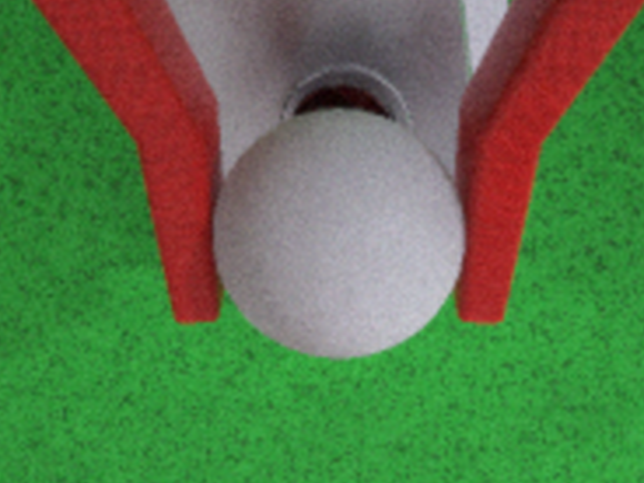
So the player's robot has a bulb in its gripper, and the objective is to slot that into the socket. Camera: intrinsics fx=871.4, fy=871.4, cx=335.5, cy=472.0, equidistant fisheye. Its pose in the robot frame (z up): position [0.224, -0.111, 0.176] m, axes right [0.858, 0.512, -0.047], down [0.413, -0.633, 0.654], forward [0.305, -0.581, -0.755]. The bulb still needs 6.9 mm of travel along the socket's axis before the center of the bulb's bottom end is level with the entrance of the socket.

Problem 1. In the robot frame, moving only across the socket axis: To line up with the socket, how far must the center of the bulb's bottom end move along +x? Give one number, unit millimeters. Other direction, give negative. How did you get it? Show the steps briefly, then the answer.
Move right ≈ 0.7 mm, along [0.91, 0.41, 0.00]
Move to the far side ≈ 2.3 mm, along [0.41, -0.91, 0.00]
x: 0.7 × 0.91 + 2.3 × 0.41 = 1.6 mm
Answer: 1.6

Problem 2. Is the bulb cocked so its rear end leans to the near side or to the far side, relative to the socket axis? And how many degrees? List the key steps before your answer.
If it were straight, the bulb would be seen about 19° from end-on
It's seen about 21° from end-on
Its rear end leans 21 - 19 = 2° to the far side, so its leading end points to the near side
Answer: Far side, 2°

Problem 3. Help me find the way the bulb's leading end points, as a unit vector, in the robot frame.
[-0.05, 0.02, -1.00]

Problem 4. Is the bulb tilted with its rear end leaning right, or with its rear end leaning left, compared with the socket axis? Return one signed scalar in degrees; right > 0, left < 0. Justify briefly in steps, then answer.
Leading end at x=341, y=131
50 mm back along its center line: x=337, y=290
If it were straight, that would be at x=322, y=274
The difference has a component of 17.5 px right
At about 9.03 px/mm, that's 17.5 / 9.03 = 1.9 mm
Its rear end leans asin(1.9 / 50) = 2° that way, so its leading end points left
Answer: 2

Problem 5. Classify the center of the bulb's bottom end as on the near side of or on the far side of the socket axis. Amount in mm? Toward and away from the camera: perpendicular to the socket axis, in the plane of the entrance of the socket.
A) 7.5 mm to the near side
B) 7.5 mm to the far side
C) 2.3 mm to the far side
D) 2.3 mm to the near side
D

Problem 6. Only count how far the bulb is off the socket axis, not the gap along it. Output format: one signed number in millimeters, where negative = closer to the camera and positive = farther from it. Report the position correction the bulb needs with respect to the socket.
2.3

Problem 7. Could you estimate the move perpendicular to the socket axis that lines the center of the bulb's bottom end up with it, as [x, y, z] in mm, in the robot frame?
[1.6, -1.8, 0.0]
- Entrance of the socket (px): x=345, y=131
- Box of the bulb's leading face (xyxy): [293, 86, 389, 173]
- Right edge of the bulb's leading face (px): x=388, y=136
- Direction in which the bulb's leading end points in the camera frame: [0.01, -0.69, 0.73]
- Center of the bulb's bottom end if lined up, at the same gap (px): x=343, y=144
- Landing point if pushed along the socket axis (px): x=342, y=118
